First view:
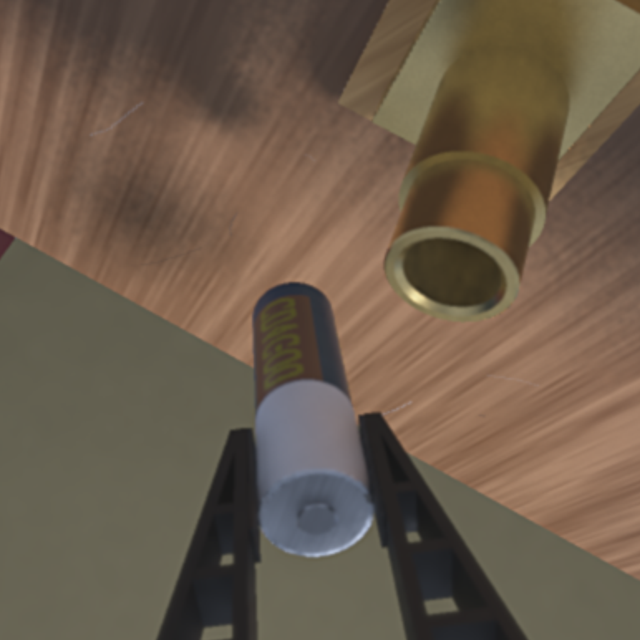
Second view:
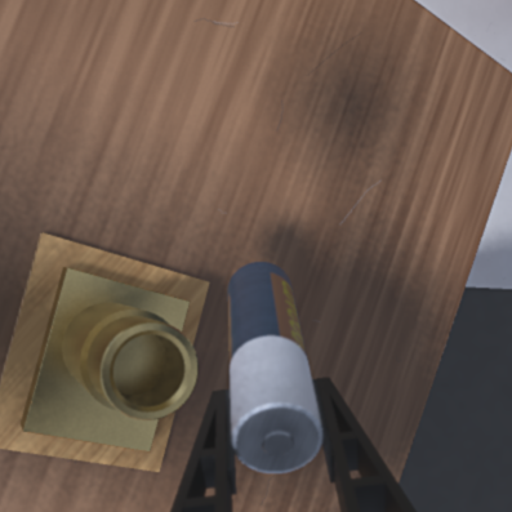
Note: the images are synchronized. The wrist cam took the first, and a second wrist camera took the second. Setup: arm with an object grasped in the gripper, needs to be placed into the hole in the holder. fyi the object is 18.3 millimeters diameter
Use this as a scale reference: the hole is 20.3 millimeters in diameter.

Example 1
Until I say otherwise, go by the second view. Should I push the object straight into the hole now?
No. Swing the object's back end 30° toward the top of the picture and 13° further from the camera, pivoting on its tip. Shift the object 30 mm toward the bottom of the picture and 23 mm nearer to the camera. Then guide it straight in.
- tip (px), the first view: [292, 317]
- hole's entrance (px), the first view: [449, 278]
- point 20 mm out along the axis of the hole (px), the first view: [426, 355]
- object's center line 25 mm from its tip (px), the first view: [300, 377]
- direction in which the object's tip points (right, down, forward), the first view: [-0.07, -0.50, 0.86]
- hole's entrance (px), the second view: [151, 371]
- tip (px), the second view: [259, 290]
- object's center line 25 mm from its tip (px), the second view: [265, 335]
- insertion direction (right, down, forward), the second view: [-0.43, -0.08, 0.90]
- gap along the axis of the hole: 5 mm
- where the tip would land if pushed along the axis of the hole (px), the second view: [252, 289]
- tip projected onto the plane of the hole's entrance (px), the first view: [299, 302]
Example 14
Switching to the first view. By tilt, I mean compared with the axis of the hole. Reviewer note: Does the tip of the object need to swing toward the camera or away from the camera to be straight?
The tip needs to swing 28° toward the camera.
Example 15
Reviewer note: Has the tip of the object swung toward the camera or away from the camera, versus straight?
The tip has swung 28° away from the camera.
